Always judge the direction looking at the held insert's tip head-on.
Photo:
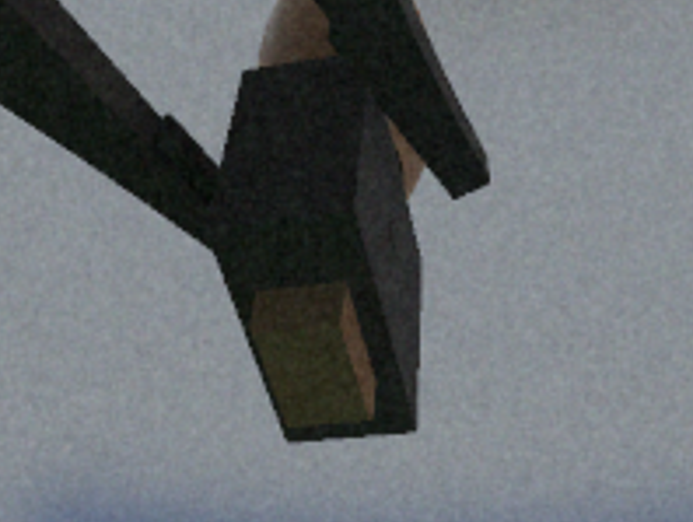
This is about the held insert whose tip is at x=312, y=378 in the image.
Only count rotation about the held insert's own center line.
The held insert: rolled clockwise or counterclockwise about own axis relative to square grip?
Clockwise
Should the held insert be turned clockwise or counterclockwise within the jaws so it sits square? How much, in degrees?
Counterclockwise, 22 degrees
